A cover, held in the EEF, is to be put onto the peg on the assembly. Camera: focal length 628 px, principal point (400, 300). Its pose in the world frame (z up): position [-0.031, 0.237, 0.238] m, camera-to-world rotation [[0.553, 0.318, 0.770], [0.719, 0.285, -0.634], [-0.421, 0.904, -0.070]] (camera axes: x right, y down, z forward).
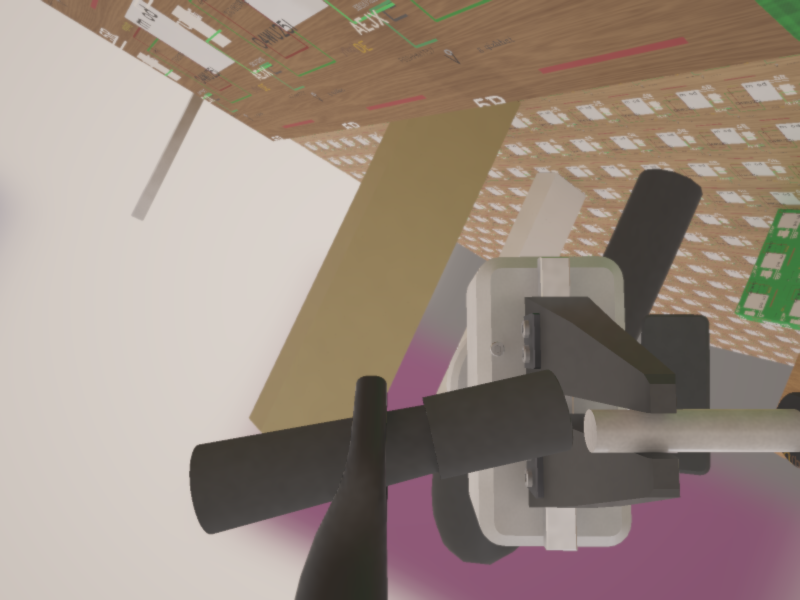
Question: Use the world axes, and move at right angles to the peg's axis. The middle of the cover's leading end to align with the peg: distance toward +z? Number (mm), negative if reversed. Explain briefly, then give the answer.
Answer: Move toward the bottom of the picture ≈ 4.1 mm, along [0.17, 0.40, 0.90]
Move away from the viewer ≈ 8.0 mm, along [0.81, -0.57, 0.10]
z: 4.1 × 0.9 + 8.0 × 0.1 = 4.5 mm
=> 4.5
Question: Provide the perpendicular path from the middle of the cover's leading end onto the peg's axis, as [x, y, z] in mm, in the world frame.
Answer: [7.2, -2.9, 4.5]
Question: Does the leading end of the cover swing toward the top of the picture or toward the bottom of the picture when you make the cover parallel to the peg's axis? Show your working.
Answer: Leading end at (559, 409)
50 mm back along its center line: (295, 468)
If it were straight, that would be at (289, 409)
The difference has a component of 58.8 px toward the bottom of the picture
At about 5.54 px/mm, that's 58.8 / 5.54 = 10.6 mm
Its tail end leans asin(10.6 / 50) = 12° that way, so its leading end points toward the top of the picture
=> Down
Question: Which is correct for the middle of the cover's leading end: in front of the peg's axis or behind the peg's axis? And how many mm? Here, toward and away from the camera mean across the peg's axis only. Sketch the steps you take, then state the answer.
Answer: Leading end at (559, 409), peg at (590, 430)
Gap along the axis ≈ 8.0 mm
Pushed straight on, it lands at (601, 408)
Its miss has a component of 12.9 px toward the viewer
Scale that way ≈ 1.62 px/mm
Offset = 12.9 / 1.62 = 8.0 mm
=> In front, 8.0 mm
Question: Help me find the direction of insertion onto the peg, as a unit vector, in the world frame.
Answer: [0.56, 0.72, -0.42]
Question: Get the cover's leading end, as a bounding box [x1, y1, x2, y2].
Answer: [545, 369, 573, 450]
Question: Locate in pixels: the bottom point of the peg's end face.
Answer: (591, 452)
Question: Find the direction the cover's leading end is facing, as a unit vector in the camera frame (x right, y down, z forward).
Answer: [0.98, -0.22, 0.02]
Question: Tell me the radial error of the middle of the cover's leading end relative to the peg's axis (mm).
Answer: 9.0 mm
